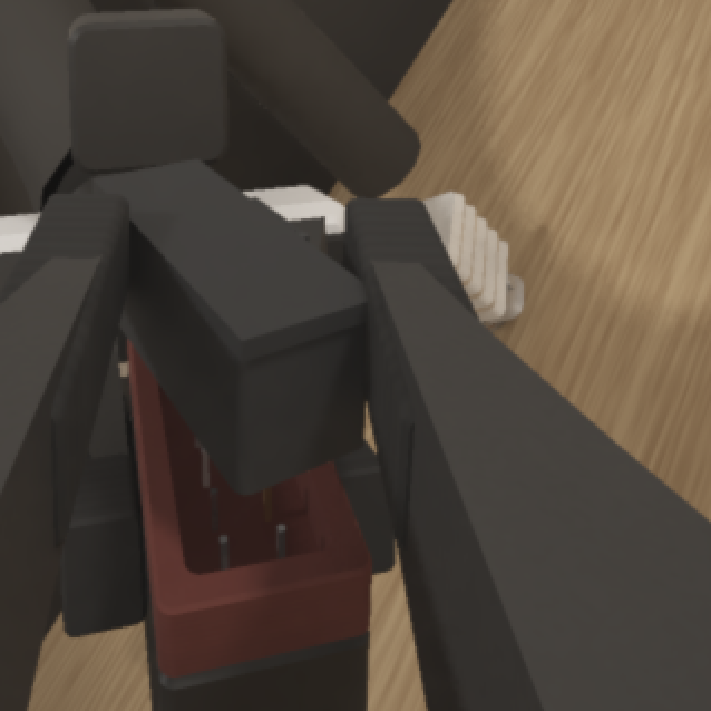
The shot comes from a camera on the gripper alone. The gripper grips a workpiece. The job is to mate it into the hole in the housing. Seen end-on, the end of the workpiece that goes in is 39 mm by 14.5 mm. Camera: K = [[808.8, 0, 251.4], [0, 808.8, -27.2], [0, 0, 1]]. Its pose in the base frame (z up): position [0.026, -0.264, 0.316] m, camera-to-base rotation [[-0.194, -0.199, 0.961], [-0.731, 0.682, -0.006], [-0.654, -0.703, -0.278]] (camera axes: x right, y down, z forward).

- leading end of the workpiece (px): (214, 361)
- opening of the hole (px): (225, 414)
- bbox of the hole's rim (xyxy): [148, 307, 337, 577]
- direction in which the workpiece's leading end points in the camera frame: [-0.01, 0.99, 0.13]
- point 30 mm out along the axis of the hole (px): (223, 180)
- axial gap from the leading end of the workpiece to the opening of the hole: 9 mm
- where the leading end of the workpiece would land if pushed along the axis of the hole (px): (215, 429)
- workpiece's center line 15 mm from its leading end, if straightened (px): (212, 241)
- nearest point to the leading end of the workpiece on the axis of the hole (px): (225, 347)
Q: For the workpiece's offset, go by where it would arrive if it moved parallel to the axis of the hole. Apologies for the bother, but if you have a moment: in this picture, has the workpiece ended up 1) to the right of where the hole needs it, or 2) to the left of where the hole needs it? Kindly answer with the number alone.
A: 2
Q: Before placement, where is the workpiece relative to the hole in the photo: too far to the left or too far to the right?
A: It's too far to the left.
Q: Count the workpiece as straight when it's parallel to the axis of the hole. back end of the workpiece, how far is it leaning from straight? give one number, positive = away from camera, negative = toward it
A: +4.0°
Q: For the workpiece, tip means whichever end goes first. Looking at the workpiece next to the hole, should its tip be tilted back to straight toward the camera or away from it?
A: Its tip should be tilted back away from the camera.
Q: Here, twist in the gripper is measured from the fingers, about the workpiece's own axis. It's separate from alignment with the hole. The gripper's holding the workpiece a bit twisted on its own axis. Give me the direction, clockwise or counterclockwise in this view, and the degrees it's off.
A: Counterclockwise, 28.5°
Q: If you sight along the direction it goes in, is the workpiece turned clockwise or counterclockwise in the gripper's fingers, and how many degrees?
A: Counterclockwise, 28.5 degrees
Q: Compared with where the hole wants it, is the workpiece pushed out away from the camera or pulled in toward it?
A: Pulled in
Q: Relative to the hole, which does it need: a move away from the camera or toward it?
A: away
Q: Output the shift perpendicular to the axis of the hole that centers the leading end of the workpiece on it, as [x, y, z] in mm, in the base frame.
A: [2.2, -1.2, -1.1]
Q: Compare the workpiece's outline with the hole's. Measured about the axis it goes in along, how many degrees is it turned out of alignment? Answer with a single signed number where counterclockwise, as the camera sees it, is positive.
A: +16.8 degrees
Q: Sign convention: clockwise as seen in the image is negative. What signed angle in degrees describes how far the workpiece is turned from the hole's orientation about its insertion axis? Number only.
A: 16.8
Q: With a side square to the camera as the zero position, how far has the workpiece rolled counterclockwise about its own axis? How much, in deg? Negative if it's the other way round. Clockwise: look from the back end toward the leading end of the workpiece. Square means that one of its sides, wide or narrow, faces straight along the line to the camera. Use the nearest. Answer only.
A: 26.6
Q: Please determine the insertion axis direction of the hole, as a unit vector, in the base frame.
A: [0.00, 0.67, -0.75]
